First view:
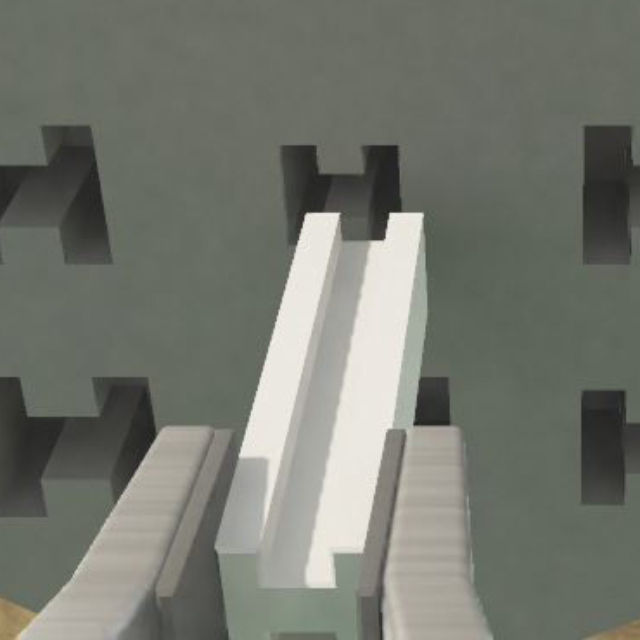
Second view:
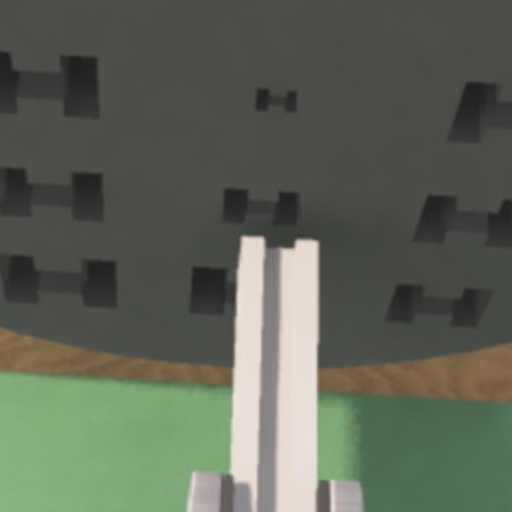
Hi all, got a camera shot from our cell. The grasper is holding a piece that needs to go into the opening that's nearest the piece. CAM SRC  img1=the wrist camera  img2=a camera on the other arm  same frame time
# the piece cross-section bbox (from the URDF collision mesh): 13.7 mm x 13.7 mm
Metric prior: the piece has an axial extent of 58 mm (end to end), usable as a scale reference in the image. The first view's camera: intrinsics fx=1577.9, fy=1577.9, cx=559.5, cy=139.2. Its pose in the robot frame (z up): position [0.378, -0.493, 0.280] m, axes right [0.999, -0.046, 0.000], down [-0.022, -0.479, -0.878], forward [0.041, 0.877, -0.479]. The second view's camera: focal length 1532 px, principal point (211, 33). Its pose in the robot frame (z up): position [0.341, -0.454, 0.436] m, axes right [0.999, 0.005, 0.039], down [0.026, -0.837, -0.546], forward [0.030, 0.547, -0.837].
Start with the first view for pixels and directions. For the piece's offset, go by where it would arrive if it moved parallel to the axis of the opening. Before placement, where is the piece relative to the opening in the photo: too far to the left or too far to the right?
It's too far to the right.
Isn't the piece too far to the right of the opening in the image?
Yes
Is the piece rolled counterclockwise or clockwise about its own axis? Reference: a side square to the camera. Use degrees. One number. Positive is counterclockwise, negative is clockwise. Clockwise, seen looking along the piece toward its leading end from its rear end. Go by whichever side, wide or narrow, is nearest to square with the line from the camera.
+12.6
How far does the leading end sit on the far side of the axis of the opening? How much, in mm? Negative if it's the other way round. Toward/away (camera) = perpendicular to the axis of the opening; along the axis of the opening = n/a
+4
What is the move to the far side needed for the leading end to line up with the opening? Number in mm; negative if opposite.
-4
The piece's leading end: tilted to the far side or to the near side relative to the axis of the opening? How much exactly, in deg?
far side, 1.3°
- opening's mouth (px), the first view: (342, 196)
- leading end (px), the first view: (368, 261)
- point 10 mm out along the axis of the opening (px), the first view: (332, 240)
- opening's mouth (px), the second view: (261, 208)
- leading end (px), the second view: (277, 254)
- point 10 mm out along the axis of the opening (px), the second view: (259, 258)
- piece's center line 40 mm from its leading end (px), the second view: (272, 466)
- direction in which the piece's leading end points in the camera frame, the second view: [0.05, -0.82, 0.57]
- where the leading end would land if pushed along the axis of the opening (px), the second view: (278, 221)
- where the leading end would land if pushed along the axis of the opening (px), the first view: (374, 231)
